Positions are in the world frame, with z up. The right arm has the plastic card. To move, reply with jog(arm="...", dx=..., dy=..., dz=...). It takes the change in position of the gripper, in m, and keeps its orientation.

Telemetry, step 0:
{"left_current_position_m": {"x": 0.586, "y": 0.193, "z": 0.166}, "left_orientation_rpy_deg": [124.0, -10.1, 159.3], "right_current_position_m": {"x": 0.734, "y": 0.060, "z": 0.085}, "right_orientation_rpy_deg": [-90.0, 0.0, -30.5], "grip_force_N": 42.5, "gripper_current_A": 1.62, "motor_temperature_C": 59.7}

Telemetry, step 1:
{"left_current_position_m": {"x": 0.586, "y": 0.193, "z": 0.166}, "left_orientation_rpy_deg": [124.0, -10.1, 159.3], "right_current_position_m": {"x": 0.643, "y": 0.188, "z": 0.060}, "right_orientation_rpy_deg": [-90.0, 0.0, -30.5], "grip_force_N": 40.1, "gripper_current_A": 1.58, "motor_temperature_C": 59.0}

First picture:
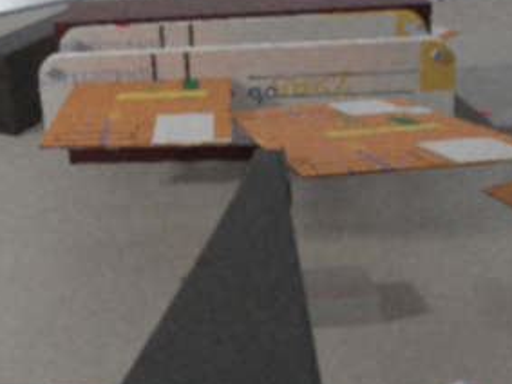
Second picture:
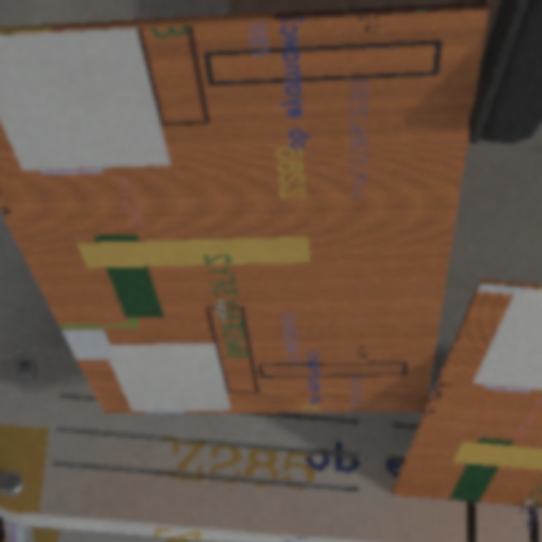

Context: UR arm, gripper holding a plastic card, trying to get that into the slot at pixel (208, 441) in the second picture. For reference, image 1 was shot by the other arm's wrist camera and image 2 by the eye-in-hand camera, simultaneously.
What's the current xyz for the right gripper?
{"x": 0.643, "y": 0.188, "z": 0.060}

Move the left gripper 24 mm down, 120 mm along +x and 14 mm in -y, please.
jog(arm="left", dx=0.120, dy=-0.014, dz=-0.024)

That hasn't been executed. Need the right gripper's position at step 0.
{"x": 0.734, "y": 0.060, "z": 0.085}
